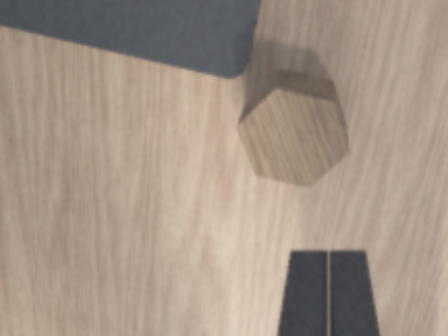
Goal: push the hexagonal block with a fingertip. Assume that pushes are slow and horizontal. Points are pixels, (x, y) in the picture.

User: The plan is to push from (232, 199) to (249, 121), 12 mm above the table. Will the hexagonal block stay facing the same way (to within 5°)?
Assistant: No.
